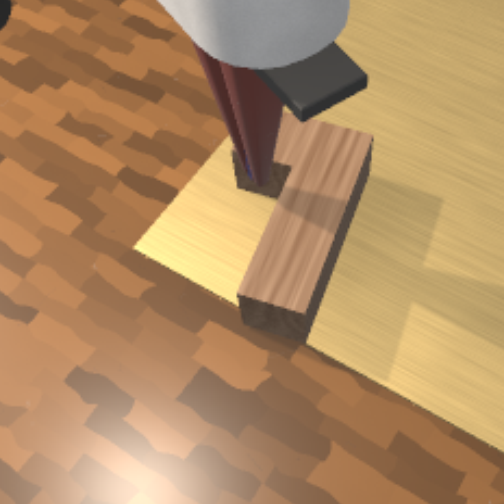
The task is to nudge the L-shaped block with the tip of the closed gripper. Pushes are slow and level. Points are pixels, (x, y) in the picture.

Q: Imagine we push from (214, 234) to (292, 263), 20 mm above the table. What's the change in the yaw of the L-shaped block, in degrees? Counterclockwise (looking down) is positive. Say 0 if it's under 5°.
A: 22
